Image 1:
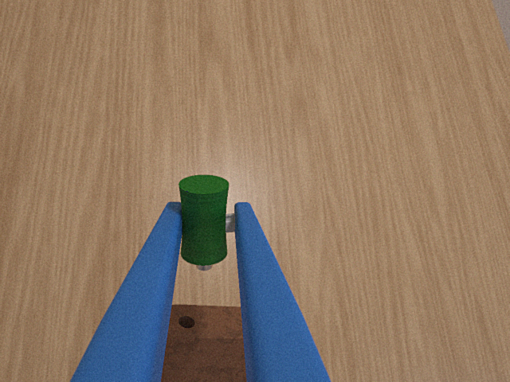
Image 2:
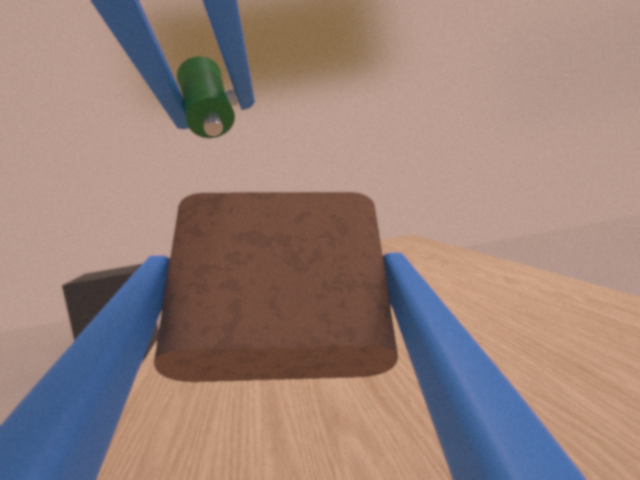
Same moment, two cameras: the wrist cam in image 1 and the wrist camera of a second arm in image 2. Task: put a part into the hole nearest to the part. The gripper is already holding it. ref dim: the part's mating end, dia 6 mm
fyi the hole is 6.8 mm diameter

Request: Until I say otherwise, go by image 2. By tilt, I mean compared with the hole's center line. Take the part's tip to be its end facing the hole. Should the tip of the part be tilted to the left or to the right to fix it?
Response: The tip should be tilted to the left.

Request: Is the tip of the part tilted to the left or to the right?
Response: The tip is tilted to the right.

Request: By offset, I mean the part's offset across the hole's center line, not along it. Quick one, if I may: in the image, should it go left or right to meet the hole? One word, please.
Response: right

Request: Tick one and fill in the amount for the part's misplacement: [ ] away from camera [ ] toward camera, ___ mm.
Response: Toward camera, 4 mm

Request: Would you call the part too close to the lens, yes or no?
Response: Yes

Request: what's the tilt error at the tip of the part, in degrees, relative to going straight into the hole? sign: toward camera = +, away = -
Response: +5.3°
